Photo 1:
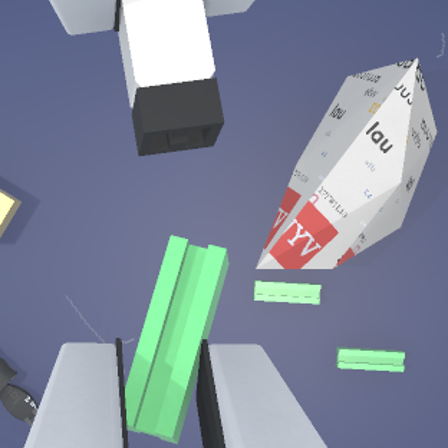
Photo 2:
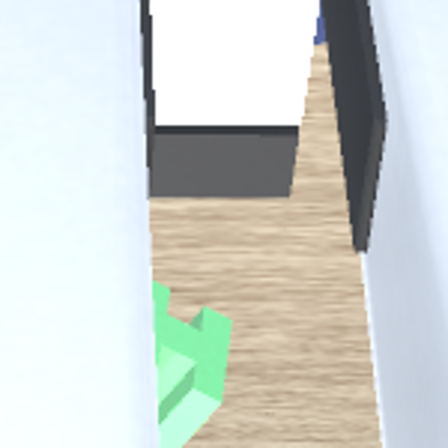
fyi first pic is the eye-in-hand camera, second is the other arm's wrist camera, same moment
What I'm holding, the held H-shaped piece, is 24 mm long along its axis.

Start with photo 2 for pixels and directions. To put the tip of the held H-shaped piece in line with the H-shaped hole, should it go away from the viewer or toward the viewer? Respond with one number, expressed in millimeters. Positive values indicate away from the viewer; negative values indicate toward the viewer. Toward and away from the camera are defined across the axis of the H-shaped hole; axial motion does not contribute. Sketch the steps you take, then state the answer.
Photo 2: tip at (181, 338), H-shaped hole at (201, 133)
Photo 1: tip at (200, 249), H-shaped hole at (180, 139)
Let g be the gap along the axis, d the offset away from photo 2's camera, and s the offset to the right in photo 2
s ≈ 0.1 mm
In photo 2 it looks 13.5 mm out along the axis: 0.65 g - 0.76 d = 13.5
In photo 1 it looks 14.0 mm out along the axis: 0.96 g + 0.28 d = 14.0
Solving: g = 15.8 mm, d = -4.2 mm
Answer: 4.2
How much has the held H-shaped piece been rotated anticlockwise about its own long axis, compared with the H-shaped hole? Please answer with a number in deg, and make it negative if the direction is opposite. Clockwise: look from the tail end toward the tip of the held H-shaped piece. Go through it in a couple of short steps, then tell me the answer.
Across its tip, its midline runs from (135, 315) to (227, 360)
Matched to the H-shaped hole, that would run from (134, 324) to (227, 351)
So it's rolled about 11° anticlockwise
Answer: 11
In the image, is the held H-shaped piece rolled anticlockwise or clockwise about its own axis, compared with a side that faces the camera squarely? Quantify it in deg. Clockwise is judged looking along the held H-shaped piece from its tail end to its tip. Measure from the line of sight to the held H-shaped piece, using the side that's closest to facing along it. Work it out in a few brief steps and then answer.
Across its tip, its midline runs from (135, 315) to (227, 360)
Square to the camera, that would run from (142, 300) to (220, 375)
So it's rolled about 24° clockwise
Answer: clockwise, 24°
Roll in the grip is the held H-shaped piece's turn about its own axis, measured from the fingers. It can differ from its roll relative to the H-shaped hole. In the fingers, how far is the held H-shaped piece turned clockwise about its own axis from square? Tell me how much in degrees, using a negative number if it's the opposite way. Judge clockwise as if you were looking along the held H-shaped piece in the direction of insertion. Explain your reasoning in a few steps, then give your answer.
Across its tip, its midline runs from (135, 315) to (227, 360)
Square in the fingers, that would run from (134, 324) to (227, 351)
So it's rolled about 12° anticlockwise
Answer: -12
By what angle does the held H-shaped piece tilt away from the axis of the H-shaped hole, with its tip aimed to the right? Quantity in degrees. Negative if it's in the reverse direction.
25
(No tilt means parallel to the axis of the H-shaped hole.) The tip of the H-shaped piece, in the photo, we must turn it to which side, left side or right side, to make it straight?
left
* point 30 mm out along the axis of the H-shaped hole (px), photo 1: (218, 363)
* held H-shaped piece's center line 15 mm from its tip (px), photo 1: (167, 362)
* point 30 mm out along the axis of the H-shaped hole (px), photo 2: (171, 406)
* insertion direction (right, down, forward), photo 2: [0.07, -0.79, -0.61]
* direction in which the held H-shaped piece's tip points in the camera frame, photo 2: [0.49, -0.71, -0.50]
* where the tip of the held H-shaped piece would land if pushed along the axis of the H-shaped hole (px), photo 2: (198, 185)
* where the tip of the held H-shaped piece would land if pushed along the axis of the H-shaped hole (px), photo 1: (179, 130)
